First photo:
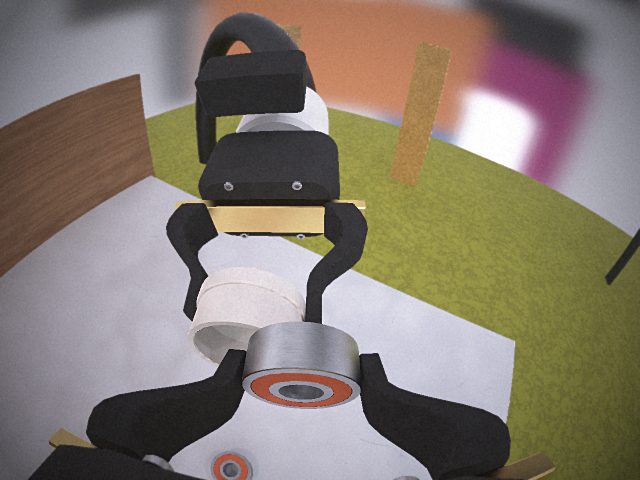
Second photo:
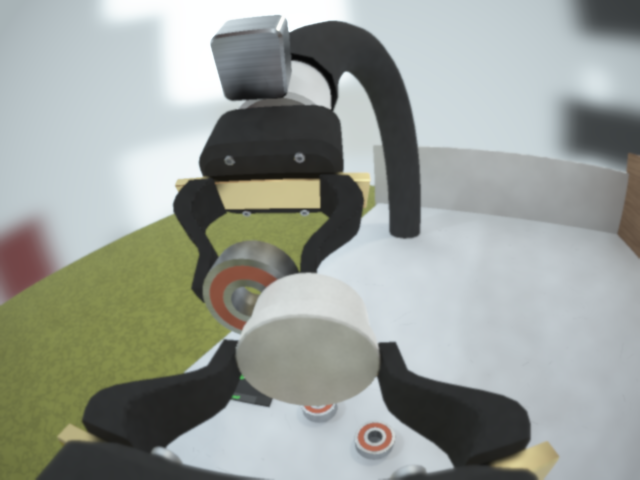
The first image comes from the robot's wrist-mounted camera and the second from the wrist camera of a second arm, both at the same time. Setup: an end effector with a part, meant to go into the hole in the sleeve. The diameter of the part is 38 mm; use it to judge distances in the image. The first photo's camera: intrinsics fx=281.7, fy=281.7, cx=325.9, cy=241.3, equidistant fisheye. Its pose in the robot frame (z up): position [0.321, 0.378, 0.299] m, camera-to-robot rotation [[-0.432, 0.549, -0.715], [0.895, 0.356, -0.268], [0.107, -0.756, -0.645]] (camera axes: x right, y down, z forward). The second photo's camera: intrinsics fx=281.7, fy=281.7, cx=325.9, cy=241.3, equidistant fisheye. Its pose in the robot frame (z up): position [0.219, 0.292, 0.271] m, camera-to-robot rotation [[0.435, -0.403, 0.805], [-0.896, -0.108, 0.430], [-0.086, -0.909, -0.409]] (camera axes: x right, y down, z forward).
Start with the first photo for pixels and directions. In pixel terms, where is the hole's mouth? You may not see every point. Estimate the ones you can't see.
[242, 353]
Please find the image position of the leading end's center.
[303, 351]
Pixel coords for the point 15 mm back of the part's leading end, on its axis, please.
[301, 392]
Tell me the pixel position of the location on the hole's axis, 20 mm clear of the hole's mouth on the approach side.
[234, 402]
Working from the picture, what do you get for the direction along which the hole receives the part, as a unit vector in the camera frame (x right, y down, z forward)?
[0.00, -0.64, 0.77]
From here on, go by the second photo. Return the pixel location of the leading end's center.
[249, 302]
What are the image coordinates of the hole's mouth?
[310, 321]
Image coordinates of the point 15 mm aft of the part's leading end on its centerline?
[257, 280]
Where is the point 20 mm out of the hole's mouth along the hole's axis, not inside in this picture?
[312, 291]
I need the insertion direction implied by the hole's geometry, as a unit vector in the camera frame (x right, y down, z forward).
[0.00, 0.43, -0.90]
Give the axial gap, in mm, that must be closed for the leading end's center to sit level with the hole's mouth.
1.6 mm
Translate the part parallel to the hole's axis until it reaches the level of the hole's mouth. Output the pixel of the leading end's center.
[248, 304]
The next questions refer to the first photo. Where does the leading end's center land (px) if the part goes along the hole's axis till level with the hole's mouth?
[303, 347]
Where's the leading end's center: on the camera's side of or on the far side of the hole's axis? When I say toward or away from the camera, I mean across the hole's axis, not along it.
camera's side
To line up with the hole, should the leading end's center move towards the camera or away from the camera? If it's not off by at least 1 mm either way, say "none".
away
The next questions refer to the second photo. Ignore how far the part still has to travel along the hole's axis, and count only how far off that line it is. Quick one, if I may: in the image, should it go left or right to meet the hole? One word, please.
right
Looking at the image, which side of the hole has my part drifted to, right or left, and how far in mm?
Left, 24.4 mm
